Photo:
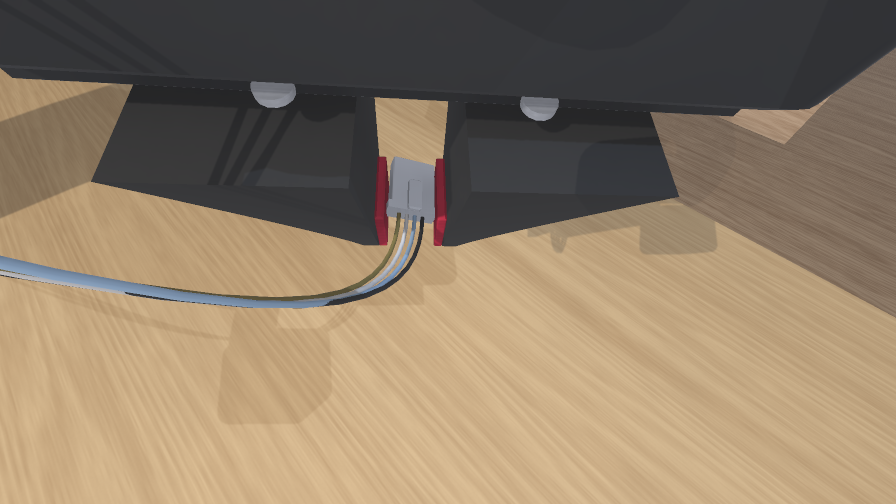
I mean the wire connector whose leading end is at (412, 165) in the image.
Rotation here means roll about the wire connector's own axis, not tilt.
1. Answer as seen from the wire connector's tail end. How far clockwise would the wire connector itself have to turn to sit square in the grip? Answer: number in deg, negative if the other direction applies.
-16

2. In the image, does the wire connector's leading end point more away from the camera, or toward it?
away

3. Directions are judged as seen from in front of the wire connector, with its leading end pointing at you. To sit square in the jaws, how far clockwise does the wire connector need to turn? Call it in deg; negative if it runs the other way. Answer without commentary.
16
